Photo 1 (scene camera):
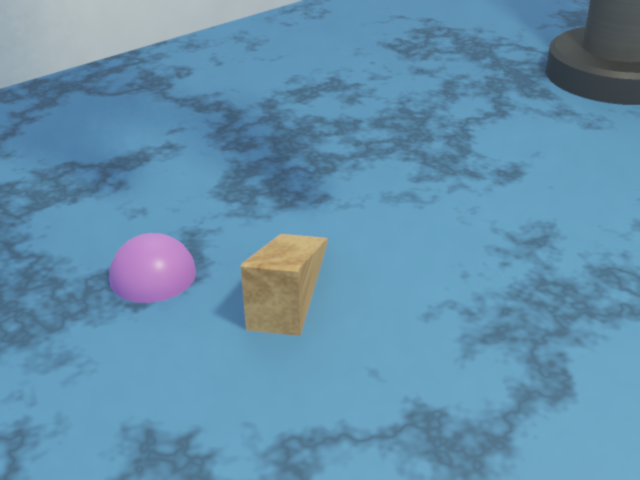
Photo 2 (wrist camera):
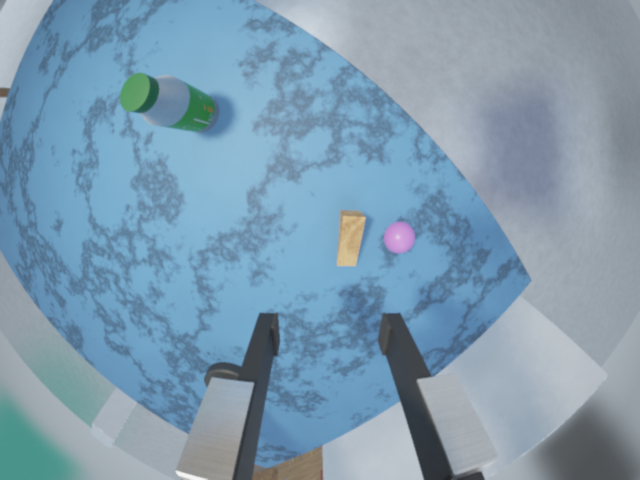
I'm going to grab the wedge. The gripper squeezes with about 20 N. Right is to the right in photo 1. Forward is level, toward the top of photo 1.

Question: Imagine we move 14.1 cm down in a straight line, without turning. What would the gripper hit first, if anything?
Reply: The wedge
